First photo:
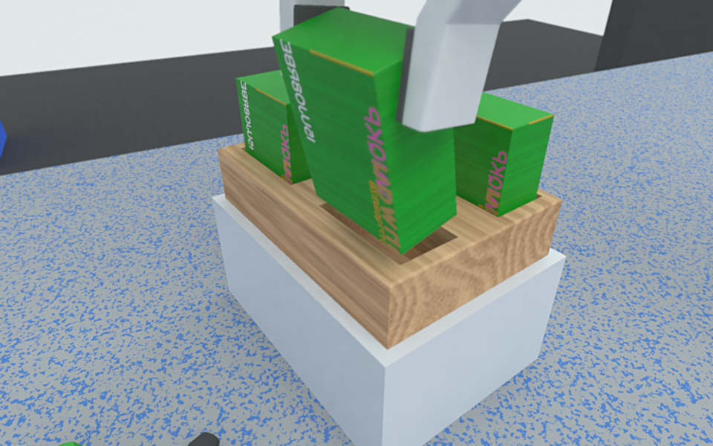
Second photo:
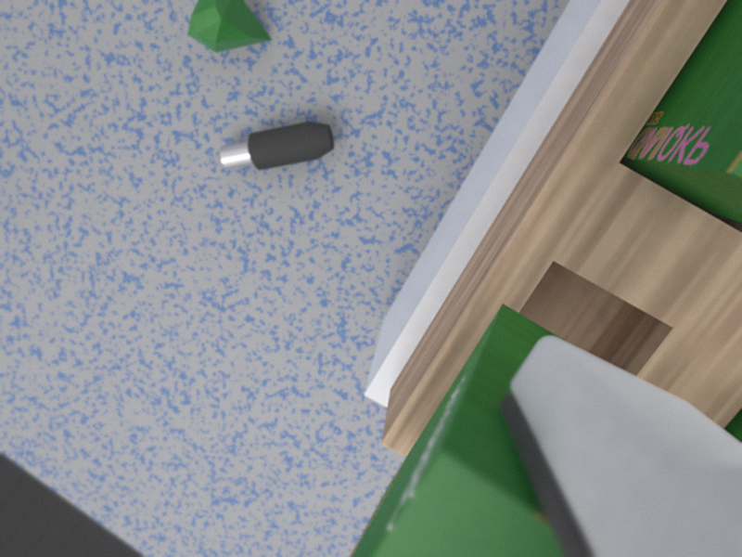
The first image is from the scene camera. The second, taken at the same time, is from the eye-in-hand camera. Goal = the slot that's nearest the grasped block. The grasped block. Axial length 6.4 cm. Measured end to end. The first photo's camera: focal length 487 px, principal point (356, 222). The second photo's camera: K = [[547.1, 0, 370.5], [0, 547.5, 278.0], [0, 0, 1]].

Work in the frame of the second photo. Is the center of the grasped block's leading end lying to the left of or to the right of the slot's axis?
Left

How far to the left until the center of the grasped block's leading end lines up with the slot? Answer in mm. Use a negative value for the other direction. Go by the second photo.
-12.8

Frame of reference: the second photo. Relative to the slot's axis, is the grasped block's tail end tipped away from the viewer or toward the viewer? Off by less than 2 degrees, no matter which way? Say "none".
Toward

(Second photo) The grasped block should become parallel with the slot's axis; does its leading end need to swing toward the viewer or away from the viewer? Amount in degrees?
Toward, 9 degrees

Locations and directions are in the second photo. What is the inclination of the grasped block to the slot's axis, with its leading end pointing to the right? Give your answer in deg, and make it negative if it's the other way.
10

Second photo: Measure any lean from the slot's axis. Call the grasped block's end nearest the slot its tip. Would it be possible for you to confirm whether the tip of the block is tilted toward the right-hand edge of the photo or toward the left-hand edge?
It is tilted toward the right-hand edge.

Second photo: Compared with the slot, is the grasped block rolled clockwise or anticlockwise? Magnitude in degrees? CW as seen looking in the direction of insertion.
Anticlockwise, 1 degree

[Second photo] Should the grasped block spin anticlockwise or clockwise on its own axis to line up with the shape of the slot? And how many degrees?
Clockwise, 1 degree
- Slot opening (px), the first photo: (385, 220)
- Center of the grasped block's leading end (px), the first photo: (382, 205)
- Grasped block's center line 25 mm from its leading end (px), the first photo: (372, 149)
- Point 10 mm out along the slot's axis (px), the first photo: (385, 199)
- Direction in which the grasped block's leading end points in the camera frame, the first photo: [0.17, 0.74, 0.65]
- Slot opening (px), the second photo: (545, 389)
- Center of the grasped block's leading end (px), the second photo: (497, 434)
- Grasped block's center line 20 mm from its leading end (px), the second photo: (486, 483)
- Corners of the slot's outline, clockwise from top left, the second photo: (553, 260), (673, 327), (537, 503), (430, 445)
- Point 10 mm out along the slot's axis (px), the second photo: (554, 411)
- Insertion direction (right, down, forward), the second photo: [0.11, -0.26, 0.96]
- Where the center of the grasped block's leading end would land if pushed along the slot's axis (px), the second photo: (490, 400)
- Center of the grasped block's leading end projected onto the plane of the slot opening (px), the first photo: (381, 237)

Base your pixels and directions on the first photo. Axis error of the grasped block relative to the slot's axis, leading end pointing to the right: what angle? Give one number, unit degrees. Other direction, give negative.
9

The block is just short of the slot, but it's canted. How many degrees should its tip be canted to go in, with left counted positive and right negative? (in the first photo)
+9°
